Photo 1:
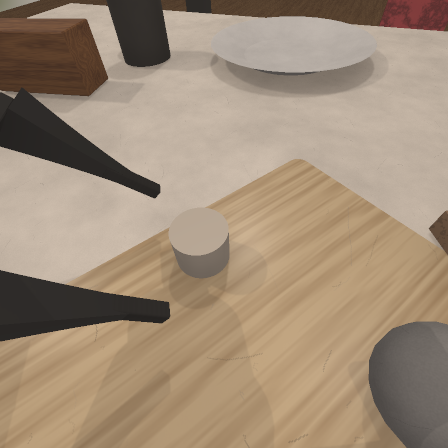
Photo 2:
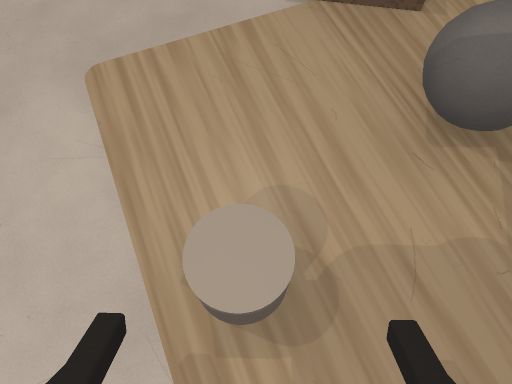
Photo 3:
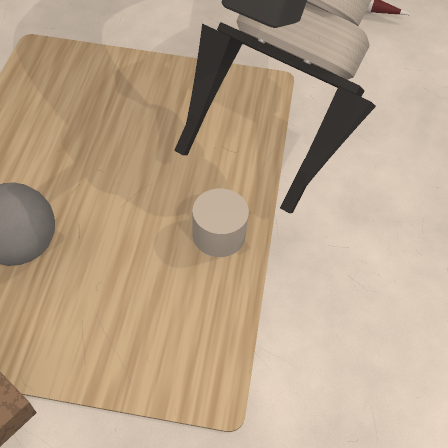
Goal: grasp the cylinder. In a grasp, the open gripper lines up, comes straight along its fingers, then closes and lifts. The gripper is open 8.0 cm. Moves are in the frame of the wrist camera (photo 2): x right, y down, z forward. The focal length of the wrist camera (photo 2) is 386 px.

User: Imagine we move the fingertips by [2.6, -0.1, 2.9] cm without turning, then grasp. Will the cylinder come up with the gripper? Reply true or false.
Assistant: false

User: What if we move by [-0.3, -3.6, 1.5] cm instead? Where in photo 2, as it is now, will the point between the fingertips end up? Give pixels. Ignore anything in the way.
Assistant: [246, 206]

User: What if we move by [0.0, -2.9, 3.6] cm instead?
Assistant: [256, 223]

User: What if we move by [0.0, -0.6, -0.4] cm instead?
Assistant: [256, 310]

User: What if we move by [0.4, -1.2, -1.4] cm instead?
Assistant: [270, 298]
